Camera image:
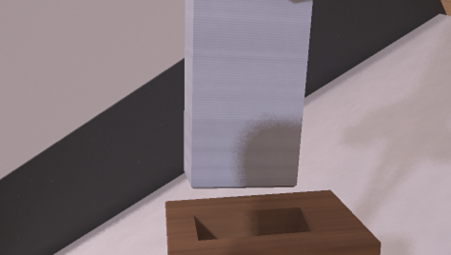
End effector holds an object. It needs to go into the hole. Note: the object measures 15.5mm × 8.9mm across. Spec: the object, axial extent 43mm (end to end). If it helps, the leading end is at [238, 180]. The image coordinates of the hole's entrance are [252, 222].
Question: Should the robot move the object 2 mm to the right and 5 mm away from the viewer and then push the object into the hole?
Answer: No. That move goes the wrong way. Swing the object's back end 4° to the left, pivoting on its leading end. Twist it 4° clockwise, as seen from its back end. Shift the object 2 mm to the right and 5 mm toward the viewer. Then push it straight in.
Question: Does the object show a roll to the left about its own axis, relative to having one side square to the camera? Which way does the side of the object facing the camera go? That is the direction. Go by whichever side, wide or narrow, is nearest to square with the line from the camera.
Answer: No
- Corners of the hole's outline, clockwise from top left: [193, 214], [299, 207], [316, 231], [198, 240]
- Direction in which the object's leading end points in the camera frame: [-0.06, 0.93, 0.36]
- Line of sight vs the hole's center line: 69°
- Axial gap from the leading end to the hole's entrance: 5 mm
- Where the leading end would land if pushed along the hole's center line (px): [239, 211]
